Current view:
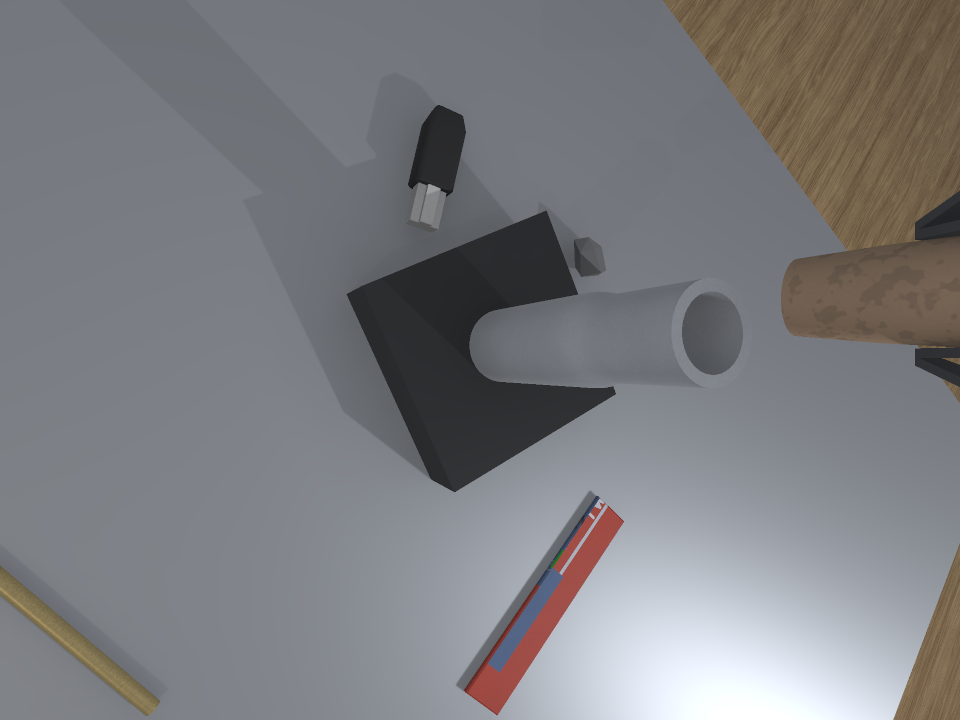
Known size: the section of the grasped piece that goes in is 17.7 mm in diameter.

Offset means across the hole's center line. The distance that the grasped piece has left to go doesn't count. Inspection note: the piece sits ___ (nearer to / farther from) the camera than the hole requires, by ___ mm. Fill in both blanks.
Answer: Farther from, 10.6 mm
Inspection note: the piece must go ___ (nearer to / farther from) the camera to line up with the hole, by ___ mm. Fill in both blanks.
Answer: Nearer to, 10.6 mm
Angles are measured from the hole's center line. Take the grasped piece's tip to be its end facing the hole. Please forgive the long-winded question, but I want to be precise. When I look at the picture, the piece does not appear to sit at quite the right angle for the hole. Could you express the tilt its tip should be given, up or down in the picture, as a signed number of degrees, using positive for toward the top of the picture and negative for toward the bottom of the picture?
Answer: -4°
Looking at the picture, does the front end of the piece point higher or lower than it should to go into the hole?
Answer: higher
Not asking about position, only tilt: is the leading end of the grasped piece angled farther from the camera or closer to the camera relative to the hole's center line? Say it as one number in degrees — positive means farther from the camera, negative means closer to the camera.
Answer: -13
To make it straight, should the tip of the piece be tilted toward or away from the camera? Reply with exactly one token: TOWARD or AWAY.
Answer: AWAY
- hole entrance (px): (713, 333)
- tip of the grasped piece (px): (798, 297)
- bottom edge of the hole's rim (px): (716, 374)
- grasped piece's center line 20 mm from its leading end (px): (920, 293)
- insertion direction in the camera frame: [-0.42, 0.00, 0.91]
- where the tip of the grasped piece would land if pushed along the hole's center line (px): (746, 303)
